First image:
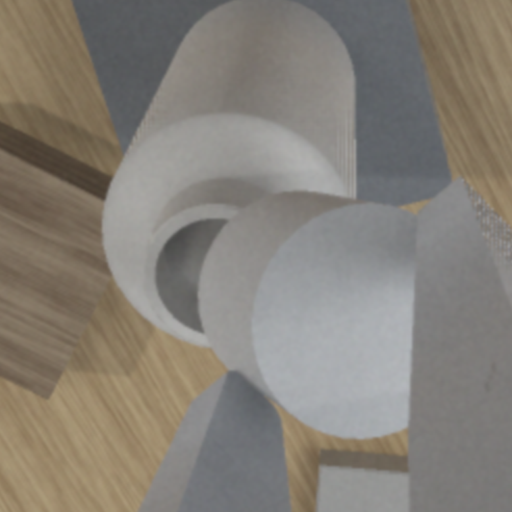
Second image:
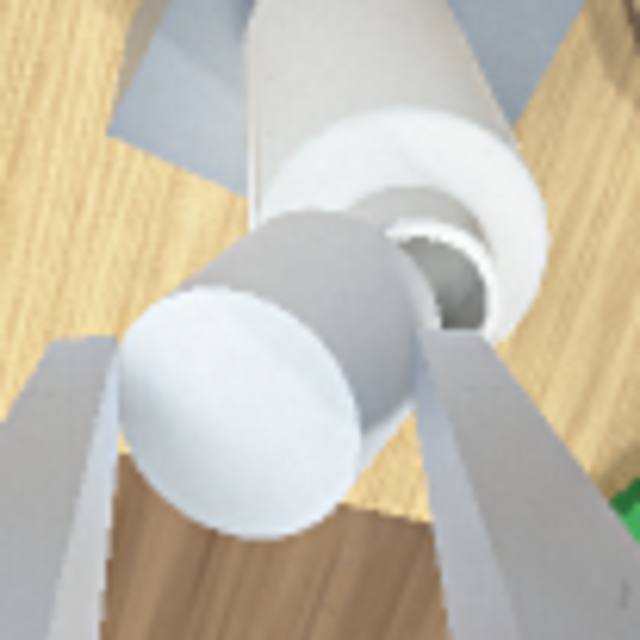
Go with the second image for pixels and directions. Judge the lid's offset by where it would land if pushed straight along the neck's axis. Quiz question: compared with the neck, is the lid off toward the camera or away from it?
Toward it
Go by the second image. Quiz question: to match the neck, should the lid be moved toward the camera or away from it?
Away from it
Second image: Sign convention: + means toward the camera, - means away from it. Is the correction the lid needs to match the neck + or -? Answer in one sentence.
The correction is -.
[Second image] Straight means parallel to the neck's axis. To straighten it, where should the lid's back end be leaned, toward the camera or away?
It should be leaned away from the camera.
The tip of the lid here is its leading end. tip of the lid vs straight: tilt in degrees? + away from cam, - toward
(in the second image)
+8°
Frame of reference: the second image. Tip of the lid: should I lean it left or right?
Left.
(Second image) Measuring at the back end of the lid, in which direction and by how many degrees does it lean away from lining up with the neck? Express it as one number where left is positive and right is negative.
+24°
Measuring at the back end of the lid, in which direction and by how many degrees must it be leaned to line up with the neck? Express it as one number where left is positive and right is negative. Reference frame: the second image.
-24°
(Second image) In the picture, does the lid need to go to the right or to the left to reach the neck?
It needs to go to the right.
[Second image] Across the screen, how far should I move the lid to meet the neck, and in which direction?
9.8 mm to the right
